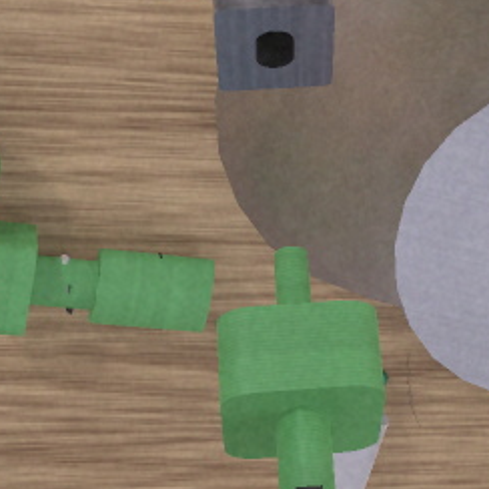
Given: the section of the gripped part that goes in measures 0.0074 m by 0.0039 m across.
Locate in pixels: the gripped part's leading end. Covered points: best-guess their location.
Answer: (290, 259)
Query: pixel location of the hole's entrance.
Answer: (274, 49)
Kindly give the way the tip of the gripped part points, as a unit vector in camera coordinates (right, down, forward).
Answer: [-0.09, -0.82, 0.56]
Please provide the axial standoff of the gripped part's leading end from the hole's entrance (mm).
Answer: 28.4 mm
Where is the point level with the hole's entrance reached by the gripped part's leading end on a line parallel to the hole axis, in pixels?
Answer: (276, 58)
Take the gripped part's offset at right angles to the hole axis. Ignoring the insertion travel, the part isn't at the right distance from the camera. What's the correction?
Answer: Bring it closer to the camera.
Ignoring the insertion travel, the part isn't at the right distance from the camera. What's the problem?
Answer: It's too far from the camera.
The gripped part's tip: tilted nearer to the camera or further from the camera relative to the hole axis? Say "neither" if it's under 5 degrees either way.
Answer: neither
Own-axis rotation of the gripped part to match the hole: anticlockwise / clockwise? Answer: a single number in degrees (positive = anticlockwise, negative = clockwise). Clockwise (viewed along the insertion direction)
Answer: 0
